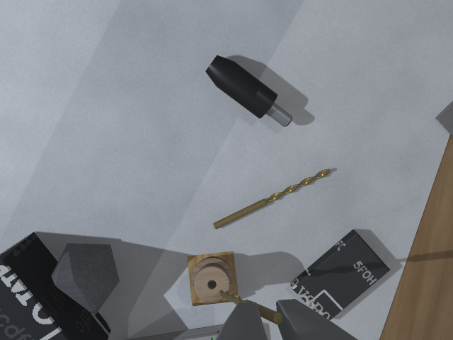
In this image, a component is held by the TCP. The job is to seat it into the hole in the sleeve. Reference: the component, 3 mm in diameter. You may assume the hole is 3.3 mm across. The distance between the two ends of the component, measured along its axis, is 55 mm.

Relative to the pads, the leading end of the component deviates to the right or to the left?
left

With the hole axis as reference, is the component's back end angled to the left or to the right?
right

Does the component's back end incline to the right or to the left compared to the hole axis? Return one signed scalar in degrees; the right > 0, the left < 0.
15

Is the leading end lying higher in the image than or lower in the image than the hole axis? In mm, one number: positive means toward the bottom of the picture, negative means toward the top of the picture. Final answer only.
3

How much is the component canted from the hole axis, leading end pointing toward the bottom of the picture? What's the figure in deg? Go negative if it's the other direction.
2

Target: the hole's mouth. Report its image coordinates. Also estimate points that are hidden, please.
(212, 284)

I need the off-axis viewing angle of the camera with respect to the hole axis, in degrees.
8

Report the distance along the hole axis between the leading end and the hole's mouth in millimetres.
Unclear from nearly end-on: roughly 0 to 13 mm. A look from the side would settle it.

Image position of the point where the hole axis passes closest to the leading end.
(212, 285)

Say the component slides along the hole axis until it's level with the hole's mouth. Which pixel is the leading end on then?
(222, 292)

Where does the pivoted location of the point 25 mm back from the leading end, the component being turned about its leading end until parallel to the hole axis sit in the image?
(223, 305)
